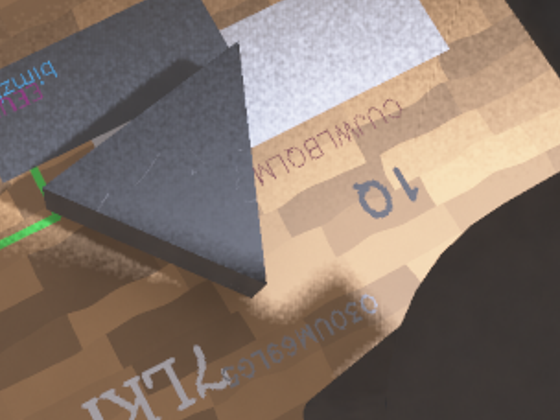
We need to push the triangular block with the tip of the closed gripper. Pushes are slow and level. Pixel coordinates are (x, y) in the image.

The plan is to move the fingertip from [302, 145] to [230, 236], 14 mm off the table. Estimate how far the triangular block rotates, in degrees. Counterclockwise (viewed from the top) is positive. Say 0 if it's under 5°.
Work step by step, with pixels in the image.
In the image, it goes mostly down.
The center of mass is at [178, 180].
The push's line passes right of the center of mass.
Pushing down, right of the center of mass, turns it clockwise.
Answer: -29
